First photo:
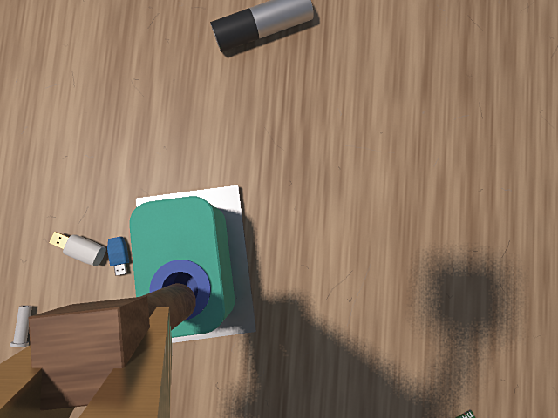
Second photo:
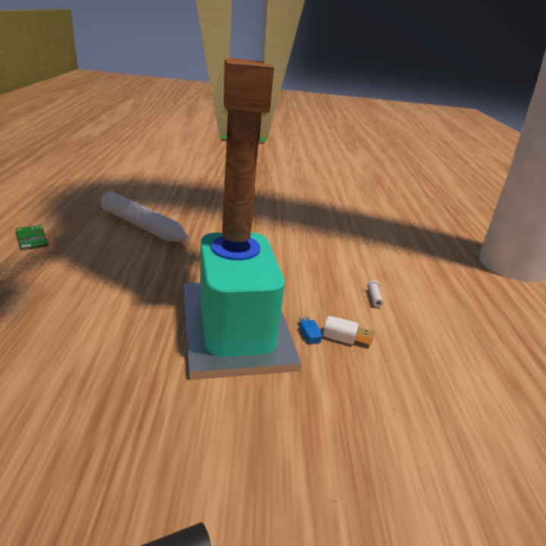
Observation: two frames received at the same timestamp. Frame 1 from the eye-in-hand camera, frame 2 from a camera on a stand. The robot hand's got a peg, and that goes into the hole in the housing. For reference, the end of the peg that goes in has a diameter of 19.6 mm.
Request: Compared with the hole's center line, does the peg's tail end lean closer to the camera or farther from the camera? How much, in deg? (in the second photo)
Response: 2 degrees farther
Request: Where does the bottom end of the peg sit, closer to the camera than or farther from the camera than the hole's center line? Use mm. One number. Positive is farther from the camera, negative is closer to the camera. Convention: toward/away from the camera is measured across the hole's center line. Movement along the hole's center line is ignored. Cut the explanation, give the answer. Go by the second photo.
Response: 5.9
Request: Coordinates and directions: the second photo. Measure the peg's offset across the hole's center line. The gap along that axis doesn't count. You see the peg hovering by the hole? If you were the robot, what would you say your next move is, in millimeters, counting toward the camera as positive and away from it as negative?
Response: +5.9 mm
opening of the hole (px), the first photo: (179, 290)
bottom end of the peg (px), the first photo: (177, 302)
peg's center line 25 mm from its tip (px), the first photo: (163, 309)
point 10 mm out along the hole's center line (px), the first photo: (175, 291)
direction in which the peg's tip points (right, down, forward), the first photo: [0.01, 0.08, 1.00]
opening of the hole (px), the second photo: (236, 245)
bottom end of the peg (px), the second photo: (236, 235)
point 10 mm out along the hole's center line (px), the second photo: (236, 232)
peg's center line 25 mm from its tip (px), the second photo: (238, 200)
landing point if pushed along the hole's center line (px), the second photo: (235, 241)
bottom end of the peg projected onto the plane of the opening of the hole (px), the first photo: (179, 301)
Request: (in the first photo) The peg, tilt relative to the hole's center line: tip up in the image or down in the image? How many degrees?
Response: 2 degrees up
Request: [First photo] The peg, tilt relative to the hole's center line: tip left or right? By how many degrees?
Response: 1 degree right
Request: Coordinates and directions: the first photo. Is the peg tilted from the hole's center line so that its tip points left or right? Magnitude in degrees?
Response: 1 degree right
